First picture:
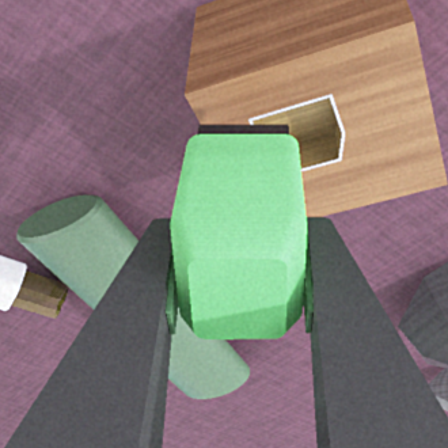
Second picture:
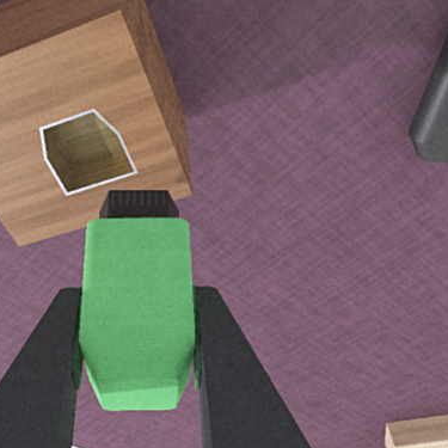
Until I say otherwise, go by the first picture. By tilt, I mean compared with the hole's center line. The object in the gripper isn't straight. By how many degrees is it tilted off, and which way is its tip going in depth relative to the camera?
12°, tip away from the camera
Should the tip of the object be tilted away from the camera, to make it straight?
No
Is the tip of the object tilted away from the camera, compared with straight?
Yes
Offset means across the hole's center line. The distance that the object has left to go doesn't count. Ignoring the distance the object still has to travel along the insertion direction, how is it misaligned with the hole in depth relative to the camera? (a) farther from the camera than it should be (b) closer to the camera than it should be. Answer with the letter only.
b
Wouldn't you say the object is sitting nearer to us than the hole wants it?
Yes
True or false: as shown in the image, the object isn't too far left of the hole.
False
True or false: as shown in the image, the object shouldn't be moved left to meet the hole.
True
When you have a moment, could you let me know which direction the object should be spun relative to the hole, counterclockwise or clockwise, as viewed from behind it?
Counterclockwise
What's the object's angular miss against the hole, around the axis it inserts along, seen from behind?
20 degrees clockwise
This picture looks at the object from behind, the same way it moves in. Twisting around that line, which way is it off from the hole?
Clockwise.
